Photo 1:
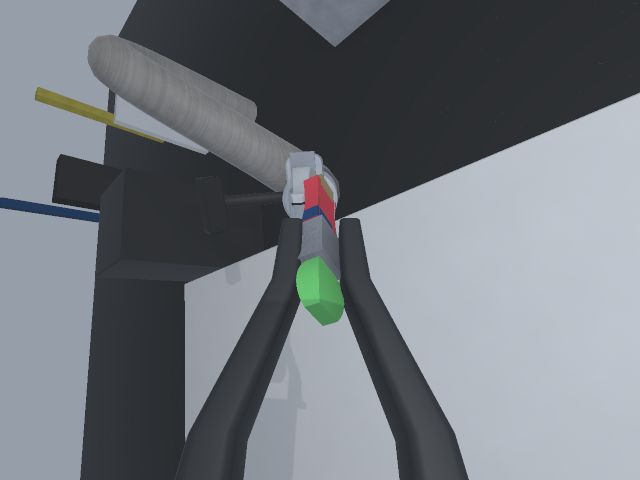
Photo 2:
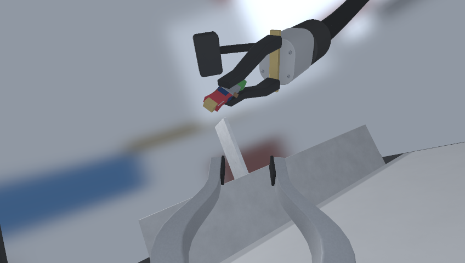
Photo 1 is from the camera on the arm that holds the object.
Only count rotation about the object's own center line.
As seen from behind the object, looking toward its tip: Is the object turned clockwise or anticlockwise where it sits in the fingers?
anticlockwise

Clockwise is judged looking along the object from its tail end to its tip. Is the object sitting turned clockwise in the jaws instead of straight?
no

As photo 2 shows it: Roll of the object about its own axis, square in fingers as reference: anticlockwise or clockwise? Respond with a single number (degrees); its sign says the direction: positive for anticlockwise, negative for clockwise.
-28

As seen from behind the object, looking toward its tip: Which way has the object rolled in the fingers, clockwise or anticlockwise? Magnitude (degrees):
28 degrees anticlockwise
